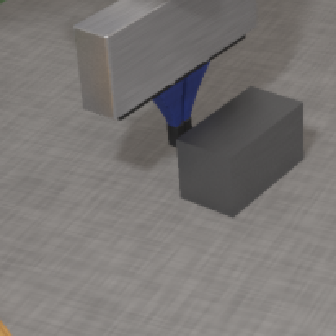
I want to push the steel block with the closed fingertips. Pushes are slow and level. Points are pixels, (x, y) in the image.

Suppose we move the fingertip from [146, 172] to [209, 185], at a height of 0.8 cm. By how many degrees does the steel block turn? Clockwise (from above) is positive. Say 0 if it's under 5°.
-18
